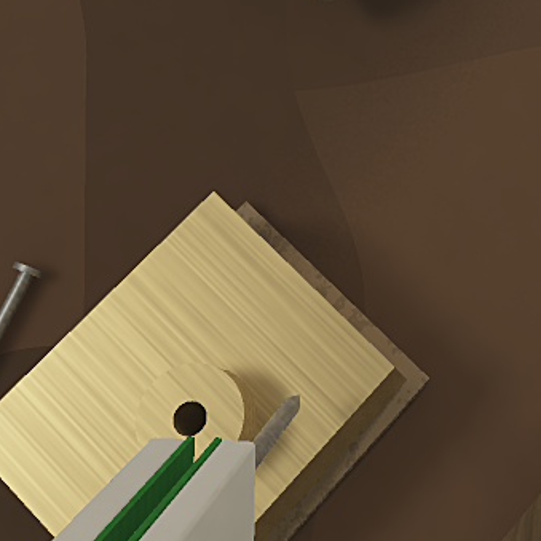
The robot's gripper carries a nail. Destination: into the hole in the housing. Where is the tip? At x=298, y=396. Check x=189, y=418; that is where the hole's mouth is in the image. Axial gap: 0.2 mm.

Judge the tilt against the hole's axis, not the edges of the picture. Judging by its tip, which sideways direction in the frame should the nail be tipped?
Left
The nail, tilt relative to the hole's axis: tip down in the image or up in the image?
up
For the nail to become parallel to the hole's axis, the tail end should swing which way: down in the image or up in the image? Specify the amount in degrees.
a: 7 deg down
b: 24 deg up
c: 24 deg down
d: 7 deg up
b
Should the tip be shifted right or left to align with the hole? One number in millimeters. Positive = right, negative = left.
-14
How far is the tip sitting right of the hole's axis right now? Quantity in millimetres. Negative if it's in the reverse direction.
14
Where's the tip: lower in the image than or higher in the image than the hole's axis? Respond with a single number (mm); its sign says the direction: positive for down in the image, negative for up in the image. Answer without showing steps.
-3
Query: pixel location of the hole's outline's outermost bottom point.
x=187, y=436
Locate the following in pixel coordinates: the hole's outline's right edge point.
x=206, y=418
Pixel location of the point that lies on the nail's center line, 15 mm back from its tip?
x=264, y=441
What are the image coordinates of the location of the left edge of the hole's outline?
x=173, y=418
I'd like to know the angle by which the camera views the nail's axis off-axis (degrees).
25 deg
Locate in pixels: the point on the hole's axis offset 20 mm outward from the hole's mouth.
x=150, y=411
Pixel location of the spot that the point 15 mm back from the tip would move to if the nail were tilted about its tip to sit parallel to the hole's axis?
x=279, y=388
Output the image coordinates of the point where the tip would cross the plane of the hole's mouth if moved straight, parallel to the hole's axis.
x=298, y=396
